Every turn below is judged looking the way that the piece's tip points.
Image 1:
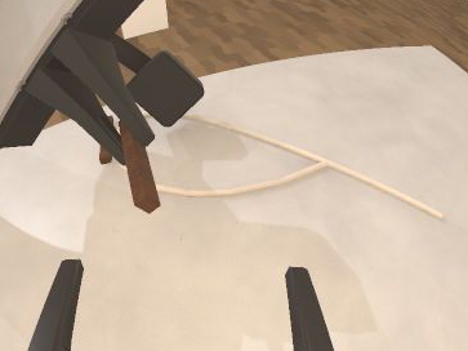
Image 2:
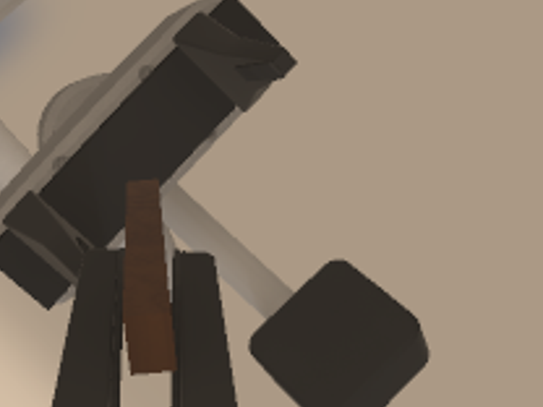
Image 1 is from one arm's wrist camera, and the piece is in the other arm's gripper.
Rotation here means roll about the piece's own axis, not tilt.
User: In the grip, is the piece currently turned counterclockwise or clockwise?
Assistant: Counterclockwise

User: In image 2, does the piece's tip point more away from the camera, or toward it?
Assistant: Away
